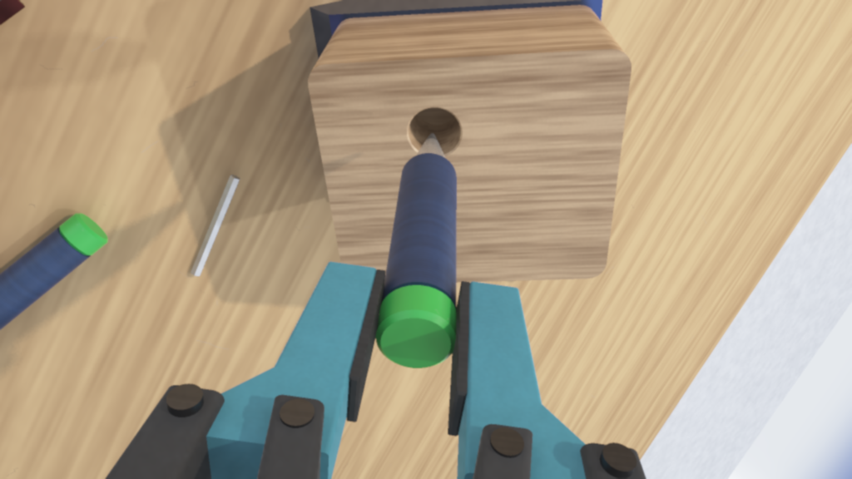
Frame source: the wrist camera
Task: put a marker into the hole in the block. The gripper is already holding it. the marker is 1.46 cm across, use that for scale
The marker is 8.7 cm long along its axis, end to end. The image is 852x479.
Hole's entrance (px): [434, 133]
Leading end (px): [432, 135]
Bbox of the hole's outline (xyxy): [408, 108, 460, 156]
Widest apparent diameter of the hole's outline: 53 px
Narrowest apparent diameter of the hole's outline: 48 px
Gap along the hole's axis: 10.1 mm
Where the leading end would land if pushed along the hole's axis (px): [433, 121]
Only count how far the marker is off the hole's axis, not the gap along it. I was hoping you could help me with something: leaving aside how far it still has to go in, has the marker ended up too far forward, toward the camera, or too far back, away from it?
forward
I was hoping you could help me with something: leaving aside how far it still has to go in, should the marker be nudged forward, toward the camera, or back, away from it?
back
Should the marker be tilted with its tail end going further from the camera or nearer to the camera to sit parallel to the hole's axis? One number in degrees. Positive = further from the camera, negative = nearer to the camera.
0
